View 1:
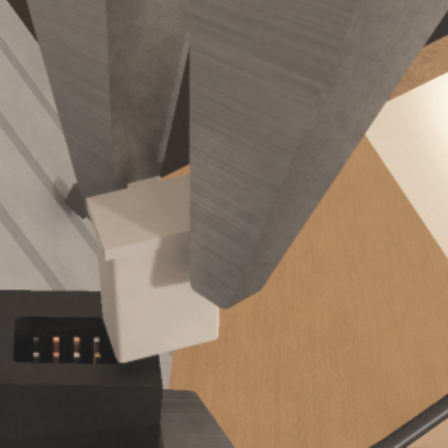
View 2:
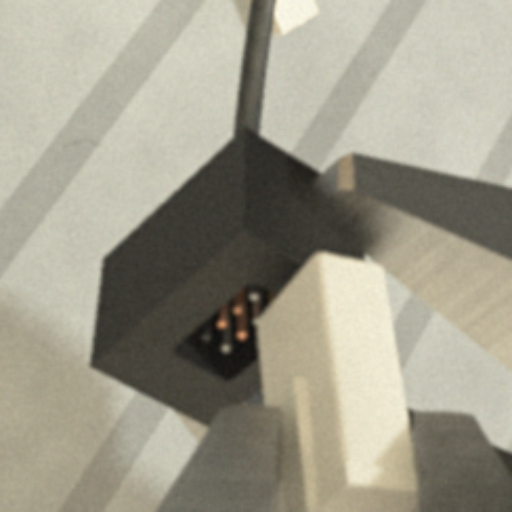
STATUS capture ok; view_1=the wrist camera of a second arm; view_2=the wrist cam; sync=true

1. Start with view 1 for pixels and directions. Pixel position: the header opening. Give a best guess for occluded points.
(66, 339)

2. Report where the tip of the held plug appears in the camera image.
(159, 327)

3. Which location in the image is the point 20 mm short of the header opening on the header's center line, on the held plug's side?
(67, 232)

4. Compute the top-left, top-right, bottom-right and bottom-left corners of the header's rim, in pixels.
(14, 316), (117, 317), (121, 364), (12, 362)

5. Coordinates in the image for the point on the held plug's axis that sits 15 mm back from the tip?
(158, 261)

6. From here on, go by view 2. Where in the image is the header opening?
(239, 333)

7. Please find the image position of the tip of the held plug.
(318, 293)

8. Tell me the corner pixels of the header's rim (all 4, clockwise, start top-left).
(168, 351), (251, 280), (312, 314), (228, 383)

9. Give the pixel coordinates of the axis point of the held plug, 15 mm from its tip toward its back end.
(335, 423)

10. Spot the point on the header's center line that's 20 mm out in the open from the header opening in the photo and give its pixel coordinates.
(237, 488)

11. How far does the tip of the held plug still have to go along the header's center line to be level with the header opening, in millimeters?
3.1 mm

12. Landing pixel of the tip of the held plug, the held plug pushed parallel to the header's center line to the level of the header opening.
(317, 272)

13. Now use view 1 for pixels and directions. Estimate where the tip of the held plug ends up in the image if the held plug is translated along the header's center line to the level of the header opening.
(158, 342)

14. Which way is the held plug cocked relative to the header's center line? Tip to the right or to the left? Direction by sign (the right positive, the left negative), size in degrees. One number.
+4

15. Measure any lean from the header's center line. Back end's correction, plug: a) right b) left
a

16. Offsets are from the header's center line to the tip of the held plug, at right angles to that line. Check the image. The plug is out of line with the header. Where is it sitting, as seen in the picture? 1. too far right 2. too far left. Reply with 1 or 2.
1

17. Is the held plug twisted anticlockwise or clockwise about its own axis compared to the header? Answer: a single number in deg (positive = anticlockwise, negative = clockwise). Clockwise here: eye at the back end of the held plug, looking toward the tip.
+13

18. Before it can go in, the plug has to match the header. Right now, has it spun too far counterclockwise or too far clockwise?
counterclockwise

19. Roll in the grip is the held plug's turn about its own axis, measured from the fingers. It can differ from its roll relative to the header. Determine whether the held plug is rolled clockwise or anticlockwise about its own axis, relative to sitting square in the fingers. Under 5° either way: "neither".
Clockwise

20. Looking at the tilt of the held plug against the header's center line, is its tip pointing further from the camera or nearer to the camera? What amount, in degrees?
10° further
